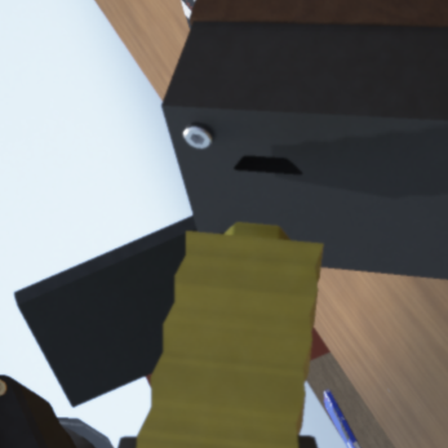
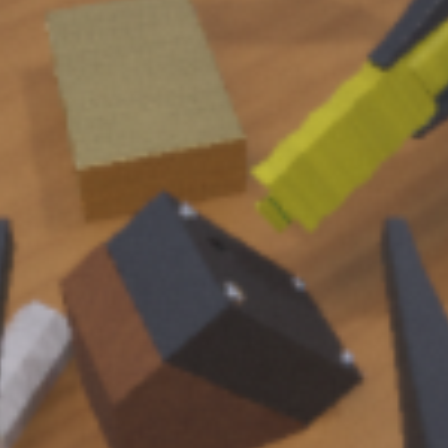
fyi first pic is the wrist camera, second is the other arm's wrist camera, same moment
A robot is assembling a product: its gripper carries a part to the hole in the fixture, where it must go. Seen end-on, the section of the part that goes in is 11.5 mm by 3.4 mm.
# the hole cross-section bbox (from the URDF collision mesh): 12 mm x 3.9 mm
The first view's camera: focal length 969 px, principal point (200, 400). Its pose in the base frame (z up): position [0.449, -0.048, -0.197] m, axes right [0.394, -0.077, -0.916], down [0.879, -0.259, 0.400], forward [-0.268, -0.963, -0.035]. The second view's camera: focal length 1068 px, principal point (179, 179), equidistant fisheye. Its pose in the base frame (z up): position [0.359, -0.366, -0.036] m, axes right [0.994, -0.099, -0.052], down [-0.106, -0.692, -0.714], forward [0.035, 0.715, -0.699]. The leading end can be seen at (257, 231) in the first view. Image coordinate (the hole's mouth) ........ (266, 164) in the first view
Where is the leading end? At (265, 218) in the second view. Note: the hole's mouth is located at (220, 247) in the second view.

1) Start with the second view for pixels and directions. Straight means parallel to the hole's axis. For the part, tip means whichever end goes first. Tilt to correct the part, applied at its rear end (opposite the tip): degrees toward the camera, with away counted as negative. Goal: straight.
10.8°
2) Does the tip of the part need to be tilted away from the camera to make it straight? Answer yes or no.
yes
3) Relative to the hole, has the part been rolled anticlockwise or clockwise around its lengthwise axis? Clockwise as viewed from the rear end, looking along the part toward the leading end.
clockwise
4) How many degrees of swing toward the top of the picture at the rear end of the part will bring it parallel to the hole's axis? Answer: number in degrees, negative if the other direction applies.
-1.3
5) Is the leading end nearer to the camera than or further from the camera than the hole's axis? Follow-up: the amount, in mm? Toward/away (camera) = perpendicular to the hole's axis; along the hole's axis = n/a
further, 0.1 mm
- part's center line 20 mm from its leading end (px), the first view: (241, 323)
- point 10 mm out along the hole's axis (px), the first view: (252, 211)
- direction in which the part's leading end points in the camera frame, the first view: [0.16, -0.79, 0.59]
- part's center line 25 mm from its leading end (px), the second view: (340, 146)
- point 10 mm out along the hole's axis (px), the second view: (250, 219)
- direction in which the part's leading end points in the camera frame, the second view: [-0.73, 0.69, 0.04]
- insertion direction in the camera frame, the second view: [-0.71, 0.66, 0.23]
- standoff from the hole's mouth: 12.8 mm
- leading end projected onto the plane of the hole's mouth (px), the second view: (226, 253)
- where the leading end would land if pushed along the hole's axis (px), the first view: (275, 171)
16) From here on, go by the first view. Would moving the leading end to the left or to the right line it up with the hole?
left
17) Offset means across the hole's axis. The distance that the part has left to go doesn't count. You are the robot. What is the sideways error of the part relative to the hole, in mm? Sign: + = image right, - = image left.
+1.7 mm
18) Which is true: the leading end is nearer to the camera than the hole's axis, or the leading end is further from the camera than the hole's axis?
further
